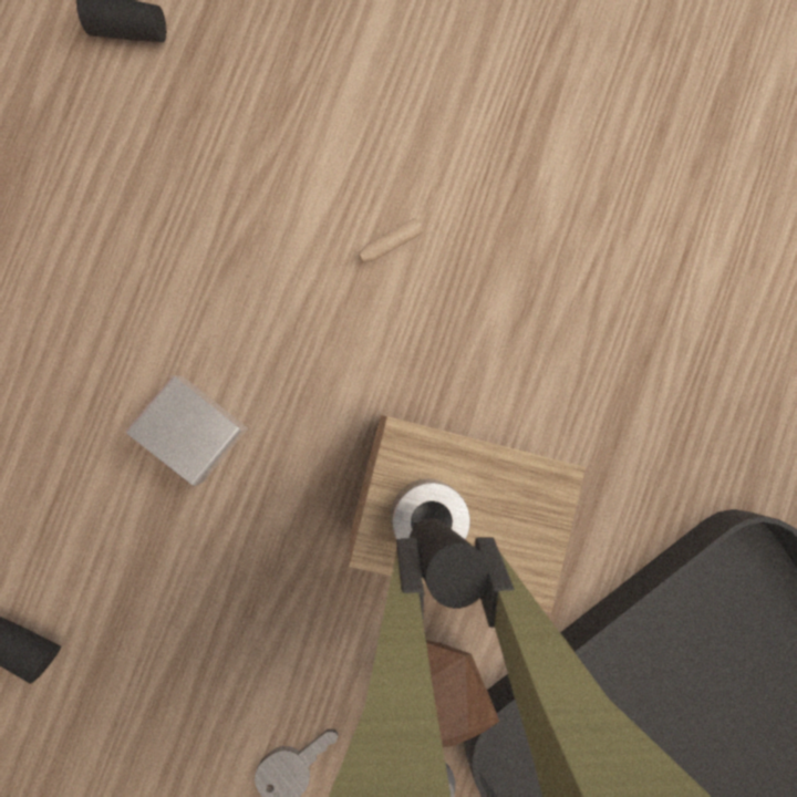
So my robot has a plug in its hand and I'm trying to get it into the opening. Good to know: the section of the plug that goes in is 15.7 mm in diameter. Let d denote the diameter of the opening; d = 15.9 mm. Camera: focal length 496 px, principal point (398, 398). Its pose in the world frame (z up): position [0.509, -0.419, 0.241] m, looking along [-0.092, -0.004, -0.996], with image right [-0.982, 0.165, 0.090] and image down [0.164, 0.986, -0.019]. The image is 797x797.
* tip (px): (430, 539)
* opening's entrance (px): (431, 522)
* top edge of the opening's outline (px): (431, 500)
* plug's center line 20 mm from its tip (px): (445, 560)
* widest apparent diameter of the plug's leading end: 44 px
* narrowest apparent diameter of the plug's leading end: 41 px
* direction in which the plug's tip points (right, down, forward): [-0.16, 0.00, 0.99]
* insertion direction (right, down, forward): [-0.09, 0.02, 1.00]
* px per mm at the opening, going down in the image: 2.7
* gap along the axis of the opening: 24 mm
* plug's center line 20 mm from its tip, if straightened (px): (441, 559)

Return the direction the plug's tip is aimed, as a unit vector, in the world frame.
[0.06, -0.03, -1.00]

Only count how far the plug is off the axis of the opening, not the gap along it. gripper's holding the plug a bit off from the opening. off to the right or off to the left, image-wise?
to the left

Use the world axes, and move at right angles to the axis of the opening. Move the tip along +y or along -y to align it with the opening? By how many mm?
0 mm

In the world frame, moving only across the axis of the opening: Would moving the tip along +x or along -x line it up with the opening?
-x

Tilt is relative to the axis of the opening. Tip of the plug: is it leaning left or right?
Left.
